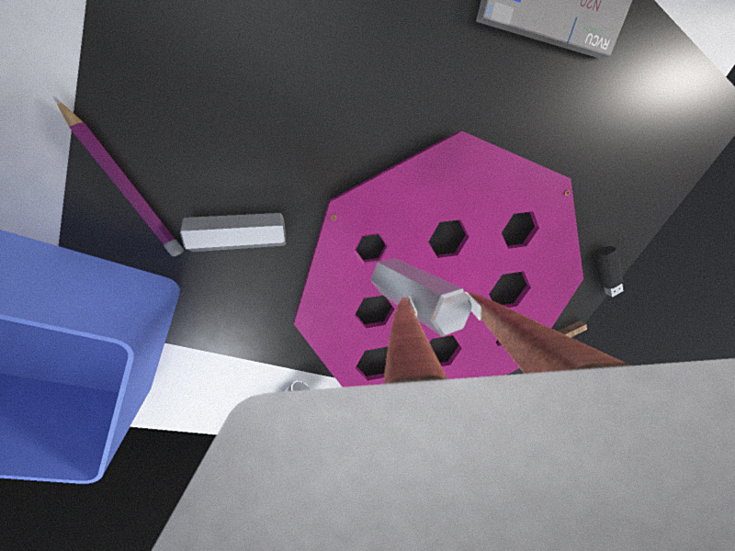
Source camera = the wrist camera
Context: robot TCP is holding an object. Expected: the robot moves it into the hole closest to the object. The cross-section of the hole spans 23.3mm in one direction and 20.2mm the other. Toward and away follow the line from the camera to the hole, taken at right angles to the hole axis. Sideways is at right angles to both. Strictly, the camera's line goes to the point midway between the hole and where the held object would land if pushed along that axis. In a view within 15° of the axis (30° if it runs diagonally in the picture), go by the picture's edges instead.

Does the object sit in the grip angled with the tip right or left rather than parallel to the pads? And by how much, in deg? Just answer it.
23.3° left
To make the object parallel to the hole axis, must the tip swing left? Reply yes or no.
No
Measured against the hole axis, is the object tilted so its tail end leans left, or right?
Right
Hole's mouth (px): (371, 248)
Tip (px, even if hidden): (386, 275)
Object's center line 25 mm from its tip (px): (409, 288)
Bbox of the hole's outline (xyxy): [356, 234, 386, 262]
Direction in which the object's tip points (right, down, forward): [-0.42, -0.27, 0.86]
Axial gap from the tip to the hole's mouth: 43.6 mm
